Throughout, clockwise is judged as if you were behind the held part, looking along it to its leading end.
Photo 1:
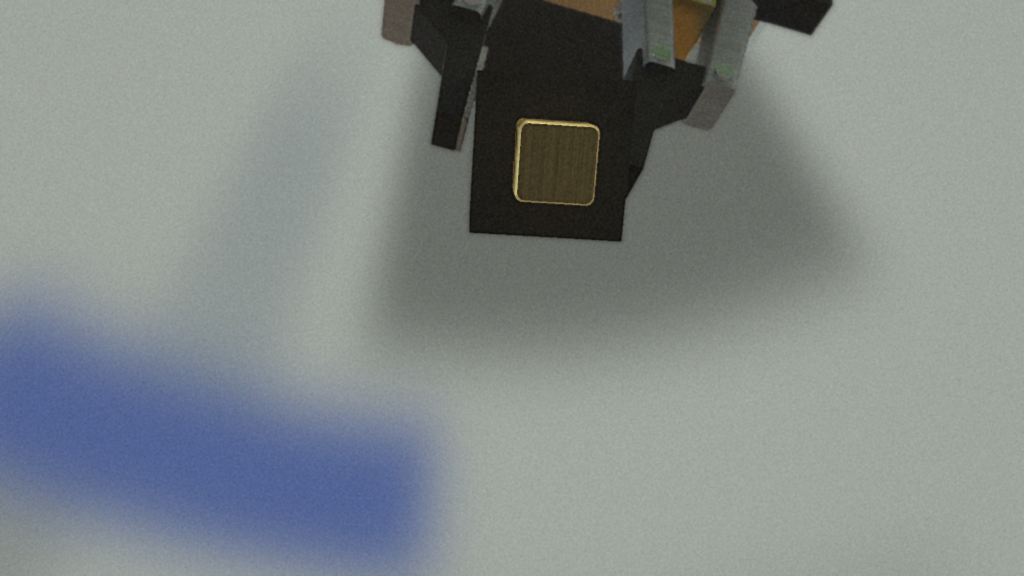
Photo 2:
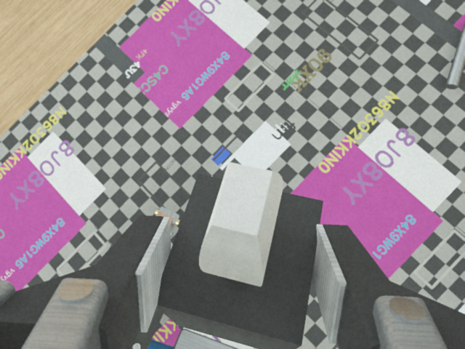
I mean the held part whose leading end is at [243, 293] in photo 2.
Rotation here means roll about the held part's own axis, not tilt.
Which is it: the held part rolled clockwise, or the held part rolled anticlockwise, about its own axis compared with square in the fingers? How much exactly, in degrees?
Clockwise, 12 degrees
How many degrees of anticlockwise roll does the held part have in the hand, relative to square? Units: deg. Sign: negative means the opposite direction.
-12
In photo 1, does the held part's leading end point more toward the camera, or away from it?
Toward
